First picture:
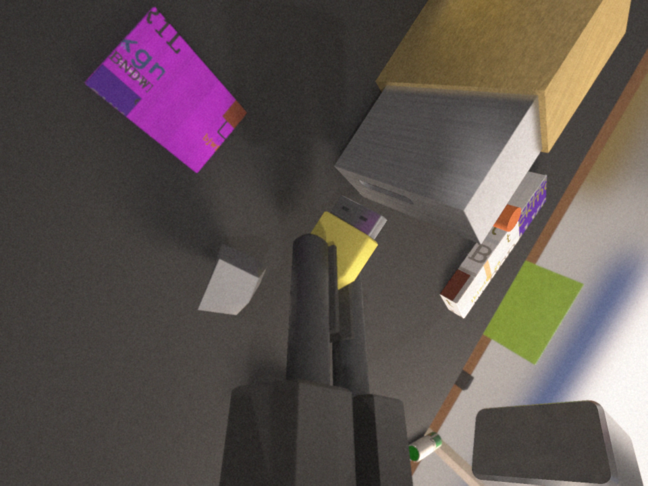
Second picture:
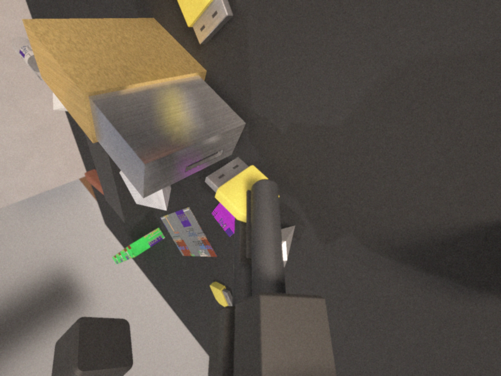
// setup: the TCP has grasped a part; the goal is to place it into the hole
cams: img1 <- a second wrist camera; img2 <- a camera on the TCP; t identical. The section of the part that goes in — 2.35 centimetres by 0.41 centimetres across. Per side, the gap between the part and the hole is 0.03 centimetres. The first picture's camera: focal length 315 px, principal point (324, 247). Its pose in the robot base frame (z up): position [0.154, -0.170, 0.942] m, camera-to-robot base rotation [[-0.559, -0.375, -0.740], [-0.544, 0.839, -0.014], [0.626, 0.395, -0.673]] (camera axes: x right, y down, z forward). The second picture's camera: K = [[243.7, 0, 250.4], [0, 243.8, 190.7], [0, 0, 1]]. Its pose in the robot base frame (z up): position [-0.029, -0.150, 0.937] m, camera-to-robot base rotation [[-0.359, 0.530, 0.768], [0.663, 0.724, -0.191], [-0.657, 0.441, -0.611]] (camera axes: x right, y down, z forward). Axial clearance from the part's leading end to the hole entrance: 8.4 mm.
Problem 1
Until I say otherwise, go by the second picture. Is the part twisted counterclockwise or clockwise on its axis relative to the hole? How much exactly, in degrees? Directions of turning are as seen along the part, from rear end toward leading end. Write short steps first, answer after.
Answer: Across its leading end, its midline runs from (204, 179) to (237, 158)
Matched to the hole, that would run from (205, 179) to (237, 159)
So it's rolled about 2° counterclockwise
Answer: 2 deg counterclockwise

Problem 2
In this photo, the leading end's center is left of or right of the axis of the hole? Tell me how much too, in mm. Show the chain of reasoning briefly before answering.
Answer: Leading end at (222, 168), hole at (205, 160)
Gap along the axis ≈ 8.4 mm
Pushed straight in, it lands at (211, 157)
Its miss has a component of 7.1 px right
Scale that way ≈ 1.97 px/mm
Offset = 7.1 / 1.97 = 3.6 mm
Answer: 3.6 mm right

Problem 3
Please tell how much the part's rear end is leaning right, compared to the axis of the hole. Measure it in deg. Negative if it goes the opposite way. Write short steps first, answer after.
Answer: Leading end at (222, 168)
10 mm back along its center line: (236, 181)
If it were straight, that would be at (235, 182)
The difference has a component of 1.4 px right
At about 2.01 px/mm, that's 1.4 / 2.01 = 0.7 mm
Its rear end leans asin(0.7 / 10) = 4° that way, so its leading end points left
Answer: 4
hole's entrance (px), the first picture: (384, 191)
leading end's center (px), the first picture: (363, 206)
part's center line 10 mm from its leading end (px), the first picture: (348, 229)
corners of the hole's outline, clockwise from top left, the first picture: (358, 179), (408, 197), (413, 204), (363, 185)
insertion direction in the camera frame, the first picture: [0.54, -0.84, 0.01]
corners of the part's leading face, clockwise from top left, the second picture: (205, 177), (238, 156), (236, 161), (204, 182)
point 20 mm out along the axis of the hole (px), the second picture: (230, 189)
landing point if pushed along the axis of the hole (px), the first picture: (375, 187)

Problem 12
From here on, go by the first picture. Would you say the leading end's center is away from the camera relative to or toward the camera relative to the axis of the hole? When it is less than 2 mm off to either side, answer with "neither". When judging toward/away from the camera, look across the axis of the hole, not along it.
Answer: away
